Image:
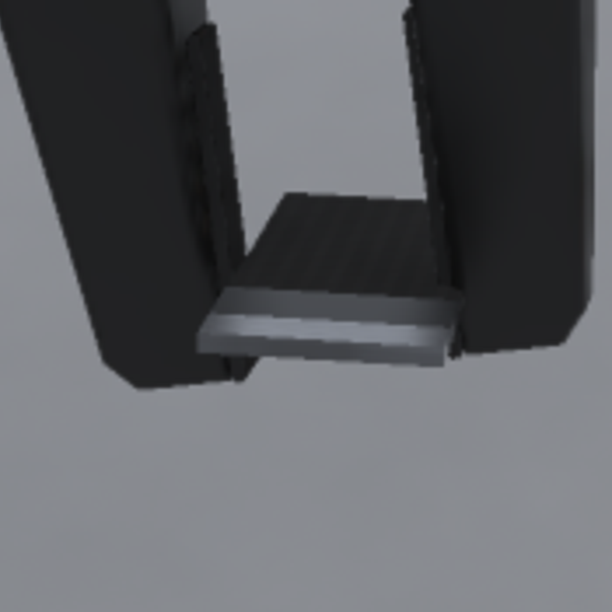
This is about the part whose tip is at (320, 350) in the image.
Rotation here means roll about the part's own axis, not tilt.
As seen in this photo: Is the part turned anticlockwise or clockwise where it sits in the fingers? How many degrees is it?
10 degrees clockwise

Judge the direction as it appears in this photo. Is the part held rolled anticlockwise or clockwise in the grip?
Clockwise
